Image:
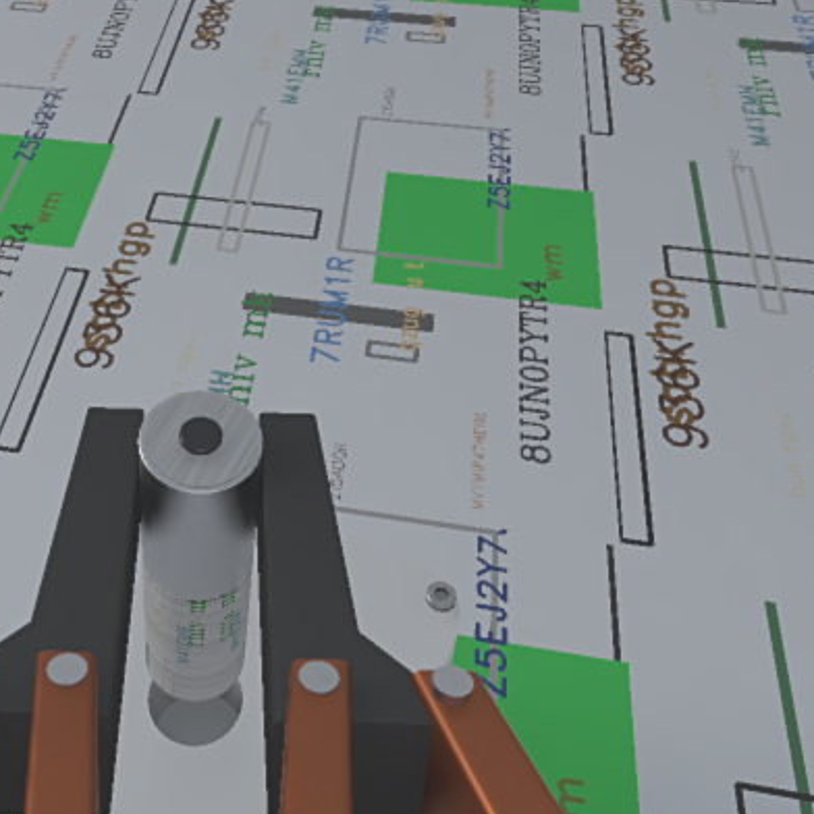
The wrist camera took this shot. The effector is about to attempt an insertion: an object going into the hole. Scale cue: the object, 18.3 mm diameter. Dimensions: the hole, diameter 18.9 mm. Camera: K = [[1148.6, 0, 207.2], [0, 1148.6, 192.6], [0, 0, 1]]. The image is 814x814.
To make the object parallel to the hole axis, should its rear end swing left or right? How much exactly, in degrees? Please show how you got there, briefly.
Leading end at (195, 653)
50 mm back along its center line: (199, 497)
If it were straight, that would be at (180, 496)
The difference has a component of 18.7 px right
At about 6.45 px/mm, that's 18.7 / 6.45 = 2.9 mm
Its rear end leans asin(2.9 / 50) = 3° that way, so its leading end points left
Answer: Left, 3°
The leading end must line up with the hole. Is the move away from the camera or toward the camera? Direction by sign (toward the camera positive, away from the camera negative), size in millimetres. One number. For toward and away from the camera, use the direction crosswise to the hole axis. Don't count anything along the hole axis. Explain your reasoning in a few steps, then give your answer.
Leading end at (195, 653), hole at (195, 697)
Gap along the axis ≈ 22.4 mm
Pushed straight in, it lands at (200, 708)
Its miss has a component of 11.3 px toward the camera
Scale that way ≈ 5.02 px/mm
Offset = 11.3 / 5.02 = 2.3 mm
Answer: -2.3
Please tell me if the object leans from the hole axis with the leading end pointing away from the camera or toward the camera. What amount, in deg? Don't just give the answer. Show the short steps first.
Leading end at (195, 653)
50 mm back along its center line: (199, 497)
If it were straight, that would be at (180, 496)
The difference has a component of 2.4 px toward the camera
At about 5.52 px/mm, that's 2.4 / 5.52 = 0.4 mm
Its rear end leans asin(0.4 / 50) = 0° that way
Answer: 0°
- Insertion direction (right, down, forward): [0.04, 0.75, 0.66]
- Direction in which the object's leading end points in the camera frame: [-0.02, 0.75, 0.66]
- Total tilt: 3°
